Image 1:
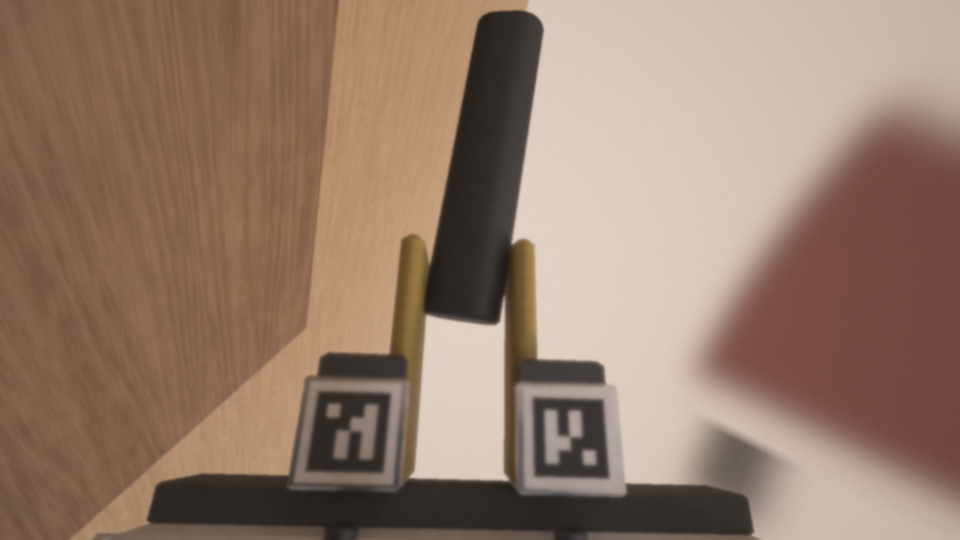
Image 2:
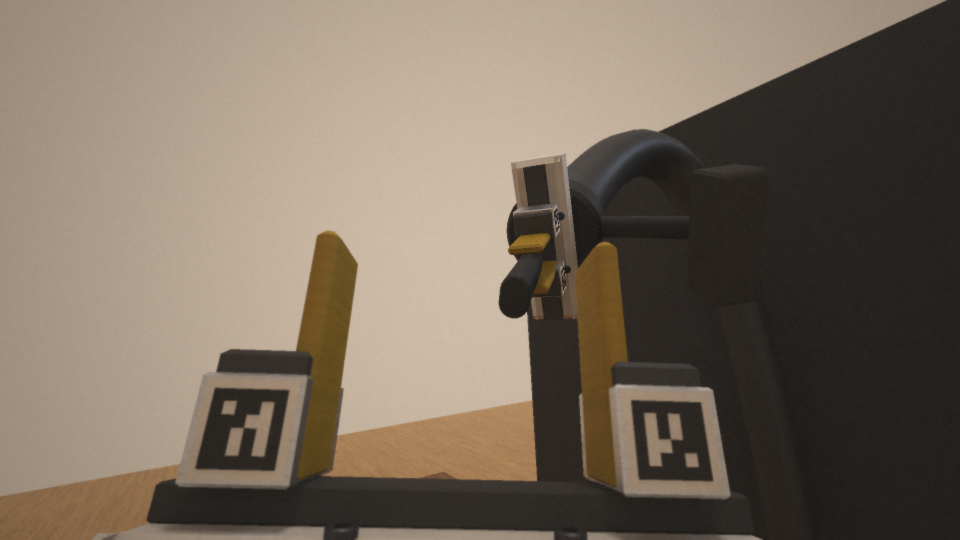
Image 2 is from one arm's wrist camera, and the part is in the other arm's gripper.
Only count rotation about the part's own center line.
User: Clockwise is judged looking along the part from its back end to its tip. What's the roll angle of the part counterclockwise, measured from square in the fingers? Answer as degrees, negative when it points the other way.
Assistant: 14
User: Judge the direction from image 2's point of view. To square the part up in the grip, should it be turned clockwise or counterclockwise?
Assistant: counterclockwise
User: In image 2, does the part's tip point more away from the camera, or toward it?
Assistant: toward
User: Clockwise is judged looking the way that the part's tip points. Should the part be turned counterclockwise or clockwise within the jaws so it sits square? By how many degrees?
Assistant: clockwise, 14°
